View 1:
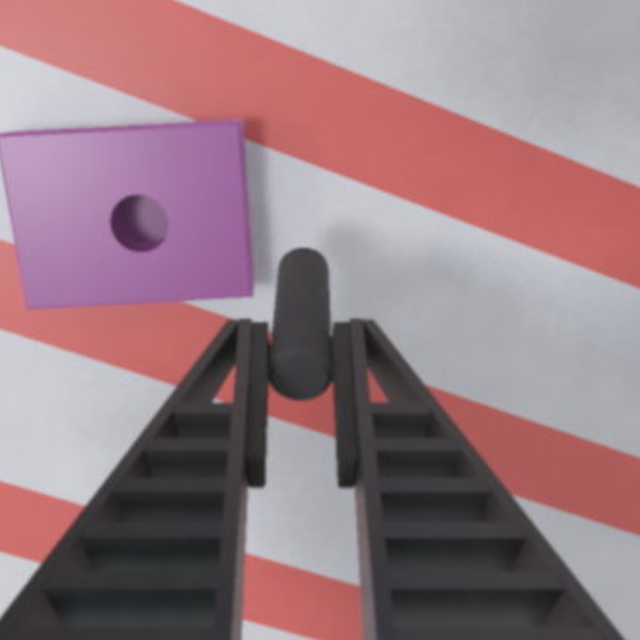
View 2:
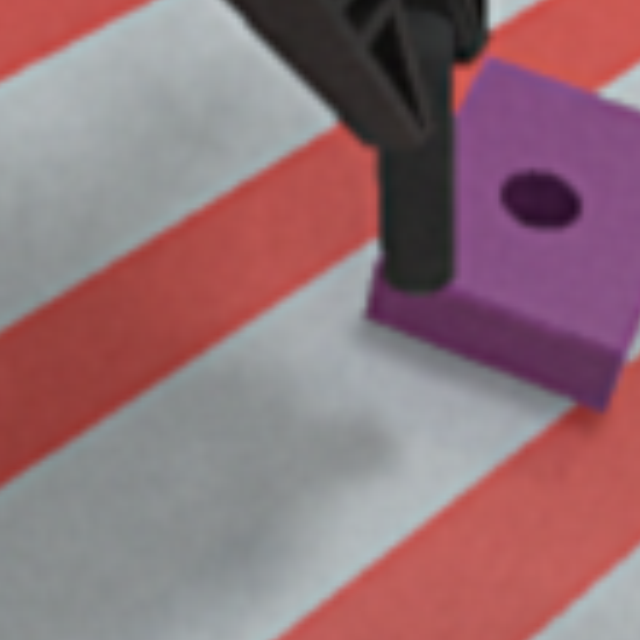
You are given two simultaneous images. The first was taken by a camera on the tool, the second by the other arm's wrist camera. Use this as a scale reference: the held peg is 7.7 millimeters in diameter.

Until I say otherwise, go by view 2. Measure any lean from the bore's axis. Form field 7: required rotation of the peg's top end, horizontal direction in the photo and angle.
Right, 11.4°
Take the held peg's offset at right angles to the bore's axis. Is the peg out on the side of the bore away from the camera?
No
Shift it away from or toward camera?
Away
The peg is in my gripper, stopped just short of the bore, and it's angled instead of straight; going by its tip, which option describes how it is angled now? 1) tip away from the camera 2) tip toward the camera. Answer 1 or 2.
2
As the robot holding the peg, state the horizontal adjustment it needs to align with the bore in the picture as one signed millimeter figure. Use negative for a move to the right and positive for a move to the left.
-10 mm
